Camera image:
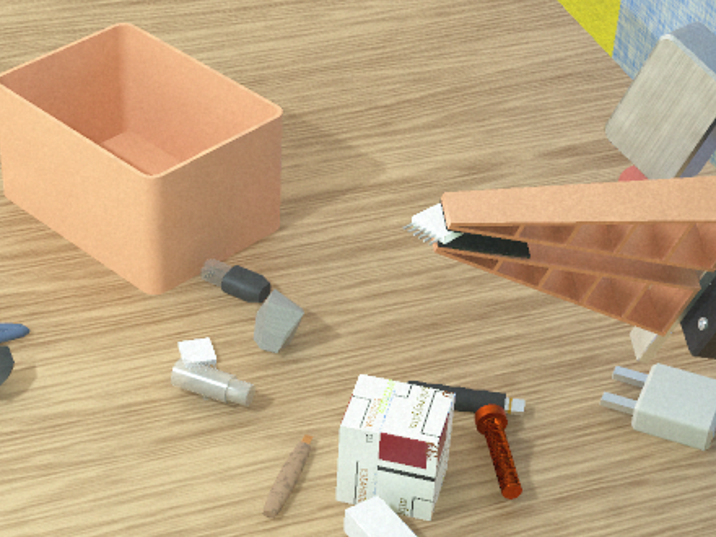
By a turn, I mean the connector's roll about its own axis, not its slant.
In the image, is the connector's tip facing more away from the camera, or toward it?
toward
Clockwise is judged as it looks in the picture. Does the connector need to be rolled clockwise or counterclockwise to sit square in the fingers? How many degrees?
clockwise, 19°
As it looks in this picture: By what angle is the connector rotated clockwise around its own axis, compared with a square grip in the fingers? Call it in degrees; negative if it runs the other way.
-19
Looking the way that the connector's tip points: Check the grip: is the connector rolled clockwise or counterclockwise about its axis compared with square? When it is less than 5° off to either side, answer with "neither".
clockwise
